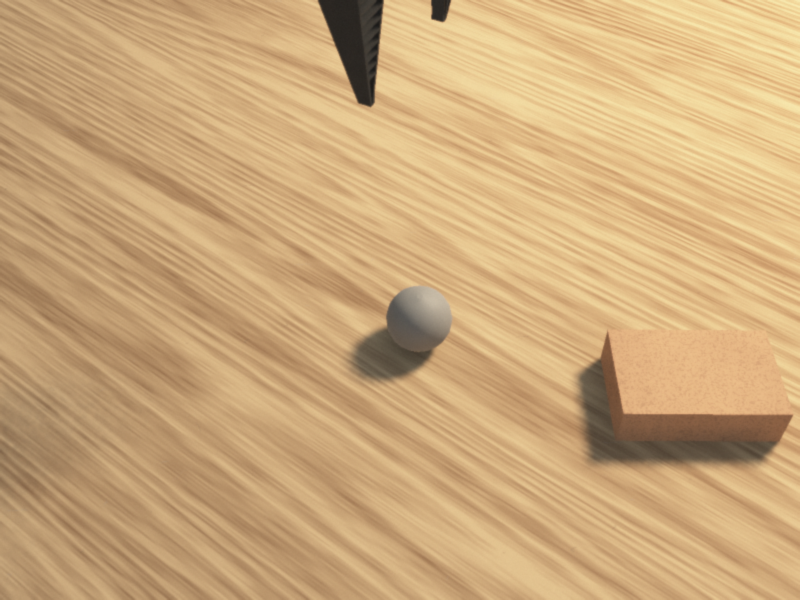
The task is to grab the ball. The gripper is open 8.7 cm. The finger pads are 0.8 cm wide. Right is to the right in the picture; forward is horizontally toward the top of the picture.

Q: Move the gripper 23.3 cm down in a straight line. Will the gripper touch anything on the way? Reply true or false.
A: true
